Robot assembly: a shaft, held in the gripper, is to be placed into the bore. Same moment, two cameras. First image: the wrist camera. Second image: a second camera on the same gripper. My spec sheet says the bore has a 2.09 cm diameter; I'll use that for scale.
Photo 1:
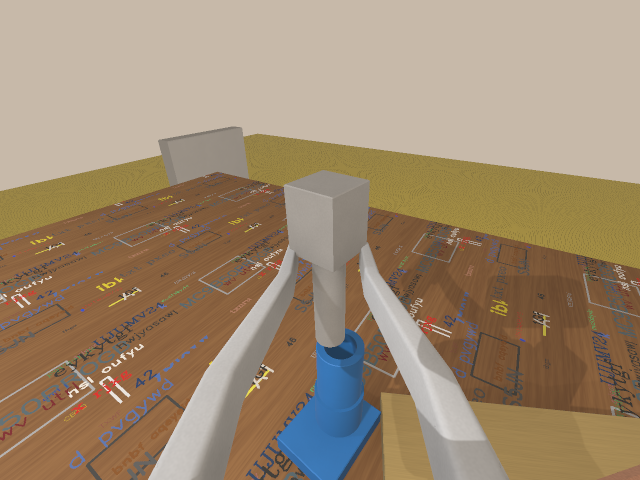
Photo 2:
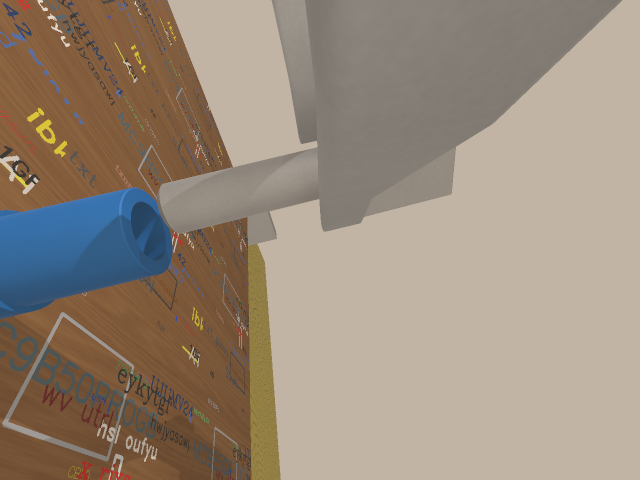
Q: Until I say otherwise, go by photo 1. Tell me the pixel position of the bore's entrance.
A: [340, 345]
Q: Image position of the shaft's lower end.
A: [330, 337]
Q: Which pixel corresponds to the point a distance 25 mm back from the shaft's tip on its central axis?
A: [329, 306]
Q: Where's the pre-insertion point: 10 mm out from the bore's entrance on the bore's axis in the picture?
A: [340, 334]
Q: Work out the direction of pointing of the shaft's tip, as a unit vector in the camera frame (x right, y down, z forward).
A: [0.02, 0.88, 0.48]
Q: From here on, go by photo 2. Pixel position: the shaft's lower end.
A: [168, 210]
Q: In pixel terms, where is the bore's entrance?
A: [150, 231]
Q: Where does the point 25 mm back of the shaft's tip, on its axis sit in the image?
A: [238, 193]
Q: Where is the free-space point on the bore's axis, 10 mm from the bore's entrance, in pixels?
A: [179, 224]
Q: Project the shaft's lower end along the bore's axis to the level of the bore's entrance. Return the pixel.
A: [149, 214]
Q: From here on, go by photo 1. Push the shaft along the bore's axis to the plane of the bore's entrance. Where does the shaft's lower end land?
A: [330, 345]
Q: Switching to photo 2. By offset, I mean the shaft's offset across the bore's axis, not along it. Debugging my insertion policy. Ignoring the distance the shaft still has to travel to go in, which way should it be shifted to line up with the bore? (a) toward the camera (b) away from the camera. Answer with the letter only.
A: a
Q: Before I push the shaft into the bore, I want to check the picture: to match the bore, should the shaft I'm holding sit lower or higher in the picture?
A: lower
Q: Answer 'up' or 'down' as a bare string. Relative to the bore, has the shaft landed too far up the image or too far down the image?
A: up
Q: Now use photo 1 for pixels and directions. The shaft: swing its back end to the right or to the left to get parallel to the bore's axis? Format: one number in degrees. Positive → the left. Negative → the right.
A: -1
